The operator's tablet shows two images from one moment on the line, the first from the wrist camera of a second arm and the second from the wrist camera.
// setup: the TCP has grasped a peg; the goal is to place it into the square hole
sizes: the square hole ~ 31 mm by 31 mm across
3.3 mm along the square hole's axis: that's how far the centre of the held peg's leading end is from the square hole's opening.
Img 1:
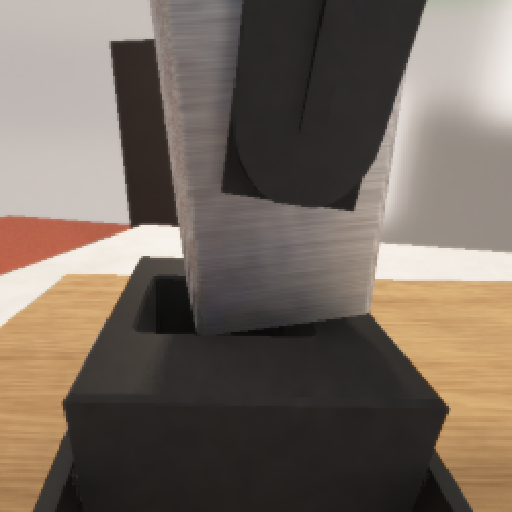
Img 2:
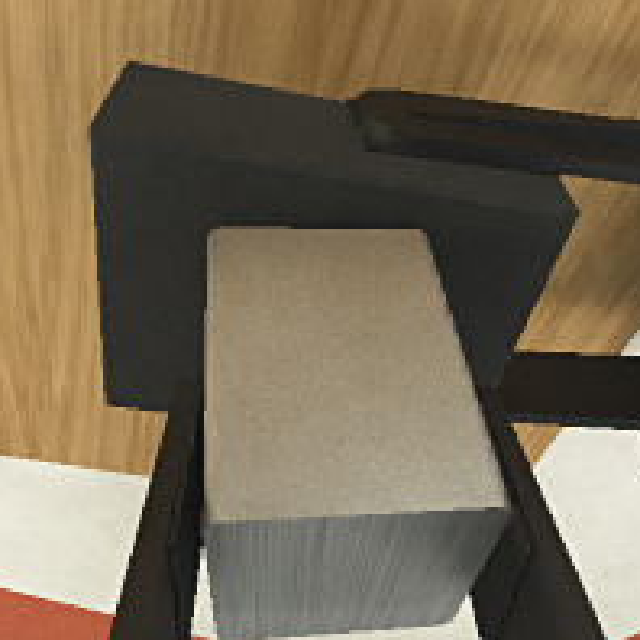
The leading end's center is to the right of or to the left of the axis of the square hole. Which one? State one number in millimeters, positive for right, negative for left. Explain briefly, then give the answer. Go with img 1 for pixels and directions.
Leading end at [267, 287], square hole at [223, 301]
Gap along the axis ≈ 3.3 mm
Pushed straight in, it lands at [265, 303]
Its miss has a component of 41.9 px right
Scale that way ≈ 4.97 px/mm
Offset = 41.9 / 4.97 = 8.4 mm
So: 8.4

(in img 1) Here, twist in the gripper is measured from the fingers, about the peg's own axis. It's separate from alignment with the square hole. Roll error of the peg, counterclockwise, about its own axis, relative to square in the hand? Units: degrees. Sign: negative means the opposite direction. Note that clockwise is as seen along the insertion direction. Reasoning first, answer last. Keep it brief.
Across its leading end, its midline runs from [189, 297] to [342, 278]
Square in the fingers, that would run from [189, 297] to [341, 278]
So it's rolled about 0°
So: 0

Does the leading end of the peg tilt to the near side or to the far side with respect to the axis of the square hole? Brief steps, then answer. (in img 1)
Leading end at [267, 287]
10 mm back along its center line: [266, 236]
If it were straight, that would be at [272, 235]
The difference has a component of 1.3 px to the near side
At about 1.17 px/mm, that's 1.3 / 1.17 = 1.1 mm
Its rear end leans asin(1.1 / 10) = 6° that way, so its leading end points to the far side
So: far side

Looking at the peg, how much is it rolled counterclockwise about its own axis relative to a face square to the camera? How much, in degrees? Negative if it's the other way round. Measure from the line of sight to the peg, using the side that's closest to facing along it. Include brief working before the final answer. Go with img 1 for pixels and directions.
Across its leading end, its midline runs from [189, 297] to [342, 278]
Square to the camera, that would run from [190, 289] to [346, 285]
So it's rolled about 12° counterclockwise
So: 12
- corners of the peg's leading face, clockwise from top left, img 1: [184, 267], [318, 252], [373, 313], [196, 336]
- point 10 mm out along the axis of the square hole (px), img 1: [225, 251]
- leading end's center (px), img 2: [313, 312]
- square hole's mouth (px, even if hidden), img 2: [303, 341]
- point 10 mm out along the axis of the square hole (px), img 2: [303, 381]
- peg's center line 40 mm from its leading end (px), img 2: [344, 547]
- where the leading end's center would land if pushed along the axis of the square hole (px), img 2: [313, 299]
